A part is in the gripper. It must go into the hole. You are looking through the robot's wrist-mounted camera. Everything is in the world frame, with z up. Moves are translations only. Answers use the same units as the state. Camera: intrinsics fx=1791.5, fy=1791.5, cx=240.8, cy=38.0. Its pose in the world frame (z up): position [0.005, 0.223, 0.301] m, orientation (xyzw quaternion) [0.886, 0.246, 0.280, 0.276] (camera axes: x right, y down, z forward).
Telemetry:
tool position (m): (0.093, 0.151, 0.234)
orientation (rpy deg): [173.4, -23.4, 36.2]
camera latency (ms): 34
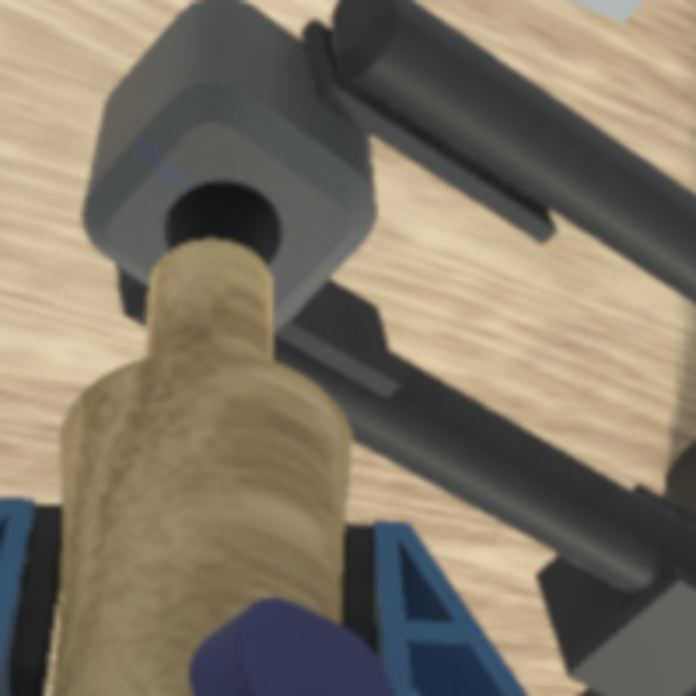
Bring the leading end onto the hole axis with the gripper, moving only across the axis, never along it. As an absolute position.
(0.094, 0.150, 0.235)
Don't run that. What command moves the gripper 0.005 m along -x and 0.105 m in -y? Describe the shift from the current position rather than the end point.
(-0.005, -0.105, 0.000)
